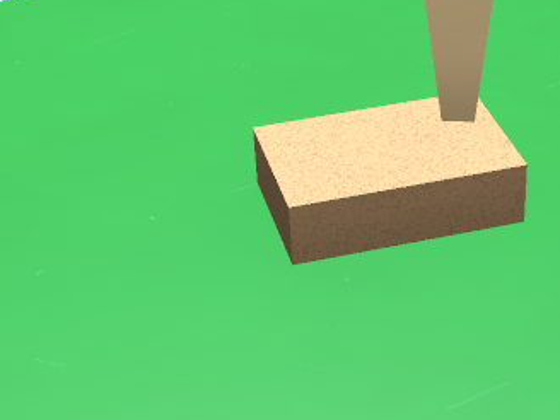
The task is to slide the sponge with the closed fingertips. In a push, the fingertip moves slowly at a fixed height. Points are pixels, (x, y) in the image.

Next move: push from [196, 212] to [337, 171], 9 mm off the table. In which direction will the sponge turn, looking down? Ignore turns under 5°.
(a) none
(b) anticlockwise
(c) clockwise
c

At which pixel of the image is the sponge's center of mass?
[386, 174]

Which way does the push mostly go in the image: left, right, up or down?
right
